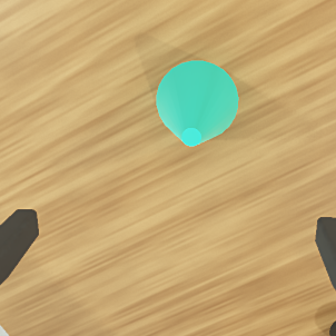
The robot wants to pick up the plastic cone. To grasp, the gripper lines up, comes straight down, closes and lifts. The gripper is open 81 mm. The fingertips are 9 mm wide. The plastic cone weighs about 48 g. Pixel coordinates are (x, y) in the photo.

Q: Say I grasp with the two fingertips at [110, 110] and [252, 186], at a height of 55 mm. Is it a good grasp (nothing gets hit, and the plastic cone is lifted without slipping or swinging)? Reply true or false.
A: false
